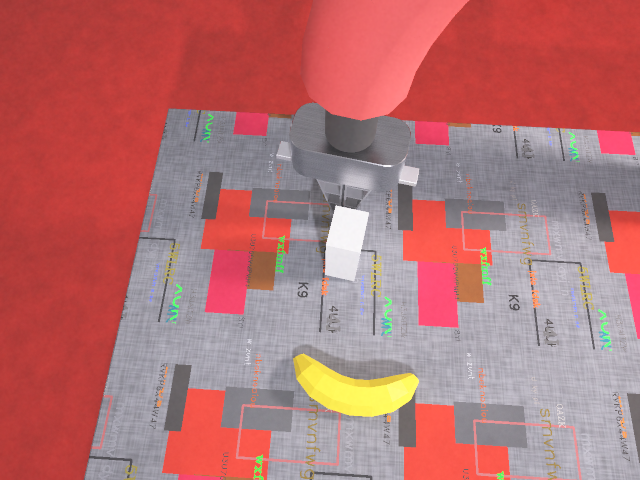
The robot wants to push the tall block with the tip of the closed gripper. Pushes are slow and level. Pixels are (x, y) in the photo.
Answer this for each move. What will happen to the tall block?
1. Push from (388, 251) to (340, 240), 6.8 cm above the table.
It starts to tip over.
